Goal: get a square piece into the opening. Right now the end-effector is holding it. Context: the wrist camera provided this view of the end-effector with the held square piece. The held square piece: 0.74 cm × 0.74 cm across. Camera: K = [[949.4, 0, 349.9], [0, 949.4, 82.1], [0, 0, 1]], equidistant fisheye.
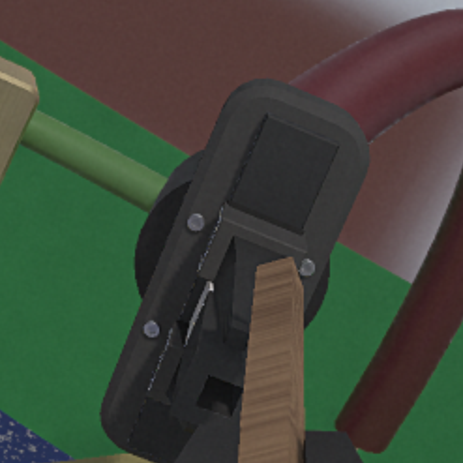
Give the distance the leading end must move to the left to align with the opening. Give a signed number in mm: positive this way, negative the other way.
10.4

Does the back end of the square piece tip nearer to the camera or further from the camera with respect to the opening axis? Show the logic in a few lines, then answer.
If it were straight, the square piece would be seen about 20° from end-on
It's seen about 24° from end-on
Its back end leans 24 - 20 = 4° further from the camera, so its leading end points nearer to the camera
=> further

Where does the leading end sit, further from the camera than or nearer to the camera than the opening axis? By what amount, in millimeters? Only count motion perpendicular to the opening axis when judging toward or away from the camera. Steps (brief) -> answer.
Leading end at [280, 277], opening at [219, 397]
Gap along the axis ≈ 4.5 mm
Pushed straight in, it lands at [280, 269]
Its miss has a component of 132.8 px nearer to the camera
Scale that way ≈ 4.28 px/mm
Offset = 132.8 / 4.28 = 31.0 mm
=> 31.0 mm nearer
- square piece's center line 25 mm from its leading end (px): [277, 334]
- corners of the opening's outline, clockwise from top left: [208, 375], [243, 388], [230, 418], [195, 405]
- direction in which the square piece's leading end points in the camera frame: [-0.05, -0.21, 0.98]
